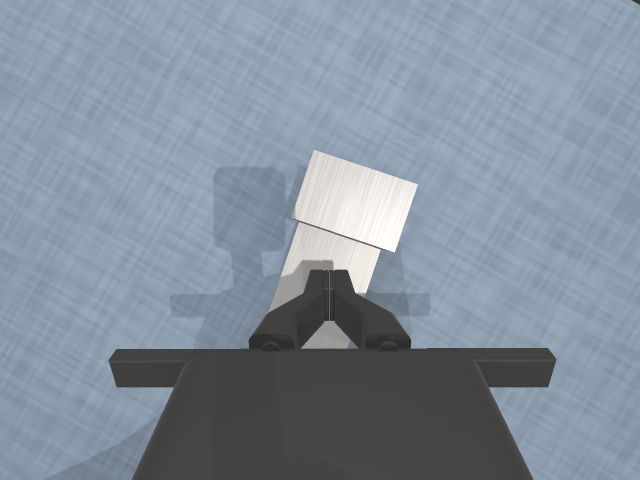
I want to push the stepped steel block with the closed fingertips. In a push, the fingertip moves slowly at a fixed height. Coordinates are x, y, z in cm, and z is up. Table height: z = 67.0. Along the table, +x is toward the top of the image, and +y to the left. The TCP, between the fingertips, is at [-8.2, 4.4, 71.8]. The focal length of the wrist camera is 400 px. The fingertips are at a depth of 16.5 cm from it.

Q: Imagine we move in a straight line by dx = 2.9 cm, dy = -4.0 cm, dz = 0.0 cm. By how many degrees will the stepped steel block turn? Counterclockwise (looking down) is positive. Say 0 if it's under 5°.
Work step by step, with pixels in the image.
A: The push goes from [329, 285] to [427, 213].
In the image, it goes mostly right.
The center of mass is at [338, 239].
The push's line passes below the center of mass.
Pushing right, below the center of mass, turns it counterclockwise.
Answer: 29

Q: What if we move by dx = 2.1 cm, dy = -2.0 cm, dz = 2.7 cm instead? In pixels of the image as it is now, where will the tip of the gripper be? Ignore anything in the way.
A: [386, 234]

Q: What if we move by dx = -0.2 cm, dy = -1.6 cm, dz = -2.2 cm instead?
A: [362, 283]

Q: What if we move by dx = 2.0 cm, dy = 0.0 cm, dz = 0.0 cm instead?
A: [329, 236]

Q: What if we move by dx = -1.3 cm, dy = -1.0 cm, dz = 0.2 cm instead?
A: [352, 318]
